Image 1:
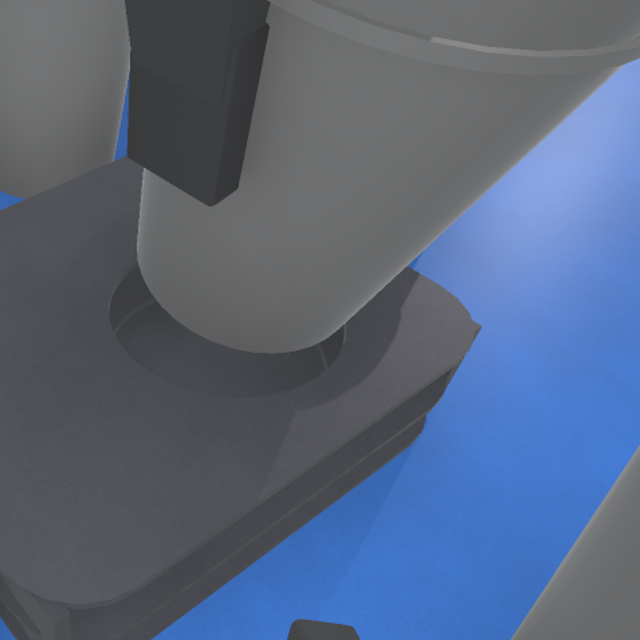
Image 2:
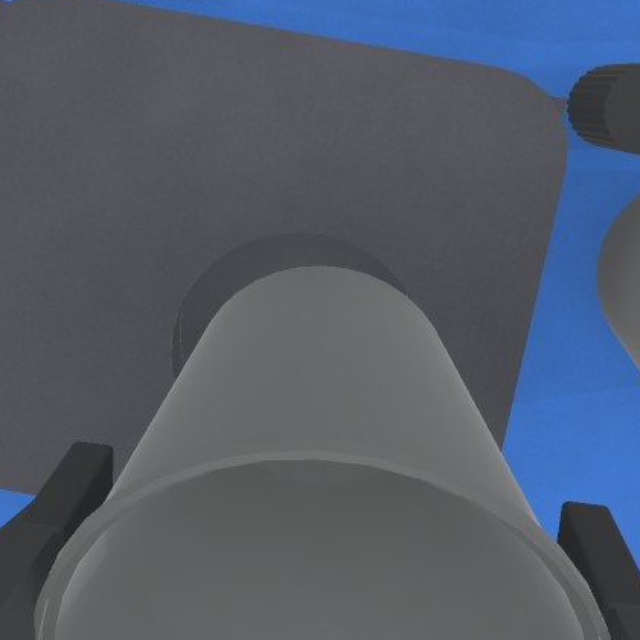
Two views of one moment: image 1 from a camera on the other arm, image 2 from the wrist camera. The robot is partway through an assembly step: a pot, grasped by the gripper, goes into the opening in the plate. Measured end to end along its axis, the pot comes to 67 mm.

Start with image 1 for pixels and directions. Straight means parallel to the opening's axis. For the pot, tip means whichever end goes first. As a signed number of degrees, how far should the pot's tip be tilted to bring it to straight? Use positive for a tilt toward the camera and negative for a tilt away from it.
+8°
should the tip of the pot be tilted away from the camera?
no
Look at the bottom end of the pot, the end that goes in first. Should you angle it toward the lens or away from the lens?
toward
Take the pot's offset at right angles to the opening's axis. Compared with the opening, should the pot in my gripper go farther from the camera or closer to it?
It should go closer to the camera.
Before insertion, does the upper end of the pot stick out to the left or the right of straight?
right
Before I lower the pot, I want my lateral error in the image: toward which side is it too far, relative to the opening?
The right.
